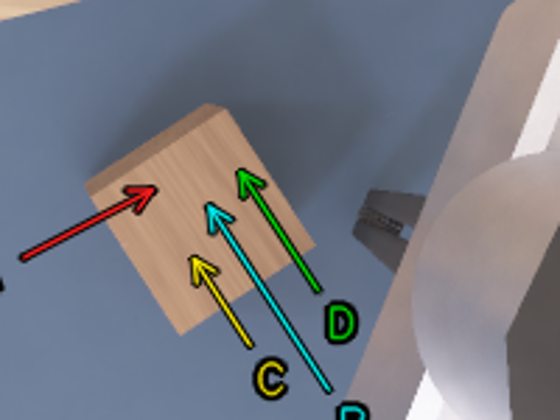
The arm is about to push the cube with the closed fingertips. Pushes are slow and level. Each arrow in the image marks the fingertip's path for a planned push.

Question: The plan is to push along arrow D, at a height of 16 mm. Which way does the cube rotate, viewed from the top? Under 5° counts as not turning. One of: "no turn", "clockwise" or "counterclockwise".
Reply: counterclockwise
